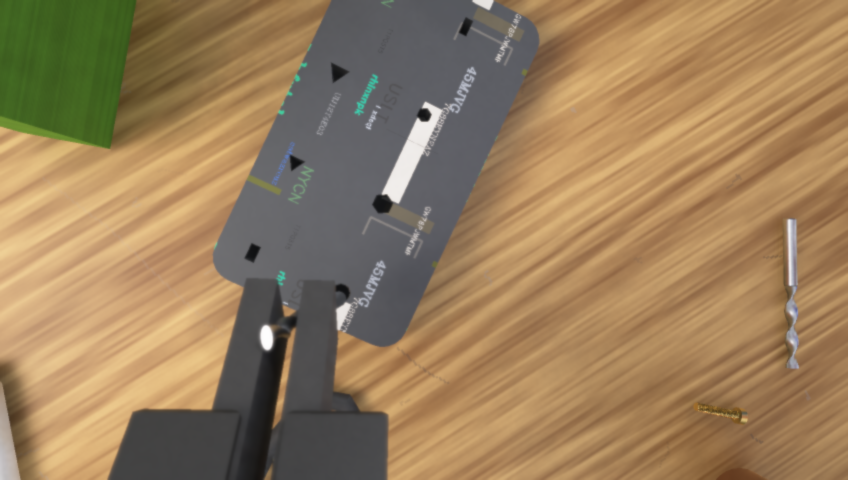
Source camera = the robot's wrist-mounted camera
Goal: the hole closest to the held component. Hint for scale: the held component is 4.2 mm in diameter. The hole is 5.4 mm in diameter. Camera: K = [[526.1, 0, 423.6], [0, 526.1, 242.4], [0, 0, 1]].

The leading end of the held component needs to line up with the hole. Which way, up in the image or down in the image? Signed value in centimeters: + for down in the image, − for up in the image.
0.0
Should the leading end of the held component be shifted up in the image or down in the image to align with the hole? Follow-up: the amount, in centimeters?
0.0 cm
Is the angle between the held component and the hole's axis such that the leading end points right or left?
Right
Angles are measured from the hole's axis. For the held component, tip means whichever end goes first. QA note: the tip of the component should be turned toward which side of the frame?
Left
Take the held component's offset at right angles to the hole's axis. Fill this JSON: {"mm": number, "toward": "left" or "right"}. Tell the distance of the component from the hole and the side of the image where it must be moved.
{"mm": 1, "toward": "left"}
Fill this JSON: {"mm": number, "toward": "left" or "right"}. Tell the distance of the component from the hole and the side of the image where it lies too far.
{"mm": 1, "toward": "right"}
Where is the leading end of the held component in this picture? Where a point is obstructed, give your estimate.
(339, 299)
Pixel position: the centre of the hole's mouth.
(340, 293)
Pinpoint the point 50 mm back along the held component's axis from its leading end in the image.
(274, 333)
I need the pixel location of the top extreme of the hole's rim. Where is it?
(340, 284)
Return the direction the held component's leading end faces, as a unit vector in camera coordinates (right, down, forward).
[0.07, -0.02, 1.00]
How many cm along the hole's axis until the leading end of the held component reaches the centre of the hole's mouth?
Unclear from nearly end-on: roughly 0.4 to 2.1 cm. A side view would help.
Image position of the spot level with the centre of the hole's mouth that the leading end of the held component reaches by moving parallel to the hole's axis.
(343, 291)
